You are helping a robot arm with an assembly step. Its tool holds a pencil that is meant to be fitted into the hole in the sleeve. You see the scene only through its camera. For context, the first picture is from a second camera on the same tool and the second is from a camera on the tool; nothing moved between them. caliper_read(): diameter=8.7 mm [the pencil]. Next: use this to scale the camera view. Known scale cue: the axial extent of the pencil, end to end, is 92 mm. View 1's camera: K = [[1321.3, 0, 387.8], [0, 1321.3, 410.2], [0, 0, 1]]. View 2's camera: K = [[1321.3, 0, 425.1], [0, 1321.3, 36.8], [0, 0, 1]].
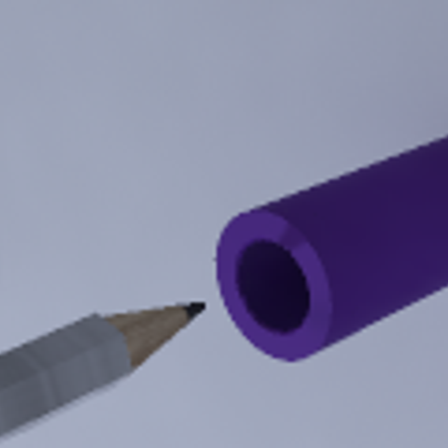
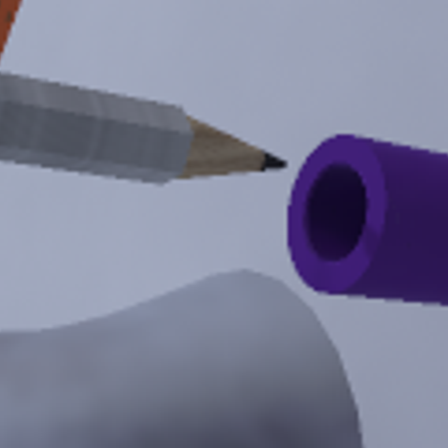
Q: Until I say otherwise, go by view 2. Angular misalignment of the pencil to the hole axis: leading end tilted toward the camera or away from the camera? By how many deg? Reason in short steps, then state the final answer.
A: Leading end at [284, 164]
30 mm back along its center line: [38, 123]
If it were straight, that would be at [41, 122]
The difference has a component of 3.0 px away from the camera
At about 4.32 px/mm, that's 3.0 / 4.32 = 0.7 mm
Its back end leans asin(0.7 / 30) = 1° that way, so its leading end points toward the camera
So: Toward, 1 degree

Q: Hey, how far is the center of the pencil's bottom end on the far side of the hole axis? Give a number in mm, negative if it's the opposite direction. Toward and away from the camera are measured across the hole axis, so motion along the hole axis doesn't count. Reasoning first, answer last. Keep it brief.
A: View 2: leading end at [284, 164], hole at [334, 213]
View 1: leading end at [203, 305], hole at [271, 287]
Let g be the gap along the axis, d the offset away from view 2's camera, and s the offset downward in view 2
s ≈ -4.5 mm
In view 2 it looks 6.5 mm out along the axis: 0.79 g + 0.61 d + 0.01 s = 6.5
In view 1 it looks -1.3 mm across the axis (down is positive): 0.76 d + 0.65 s = -1.3
Solving: g = 6.6 mm, d = 2.1 mm
So: 2.1

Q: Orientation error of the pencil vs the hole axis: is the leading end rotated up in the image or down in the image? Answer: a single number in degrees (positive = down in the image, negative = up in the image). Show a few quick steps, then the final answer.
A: Leading end at [284, 164]
30 mm back along its center line: [38, 123]
If it were straight, that would be at [41, 122]
The difference has a component of 0.9 px down in the image
At about 10.04 px/mm, that's 0.9 / 10.04 = 0.1 mm
Its back end leans asin(0.1 / 30) = 0° that way
So: 0
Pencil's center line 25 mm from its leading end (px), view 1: [29, 385]
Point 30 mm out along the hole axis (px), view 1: [69, 376]
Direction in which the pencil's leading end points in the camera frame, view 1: [0.63, -0.39, 0.68]
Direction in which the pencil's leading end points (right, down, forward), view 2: [0.76, 0.20, 0.62]
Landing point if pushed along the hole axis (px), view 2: [329, 172]
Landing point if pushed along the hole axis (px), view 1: [242, 288]
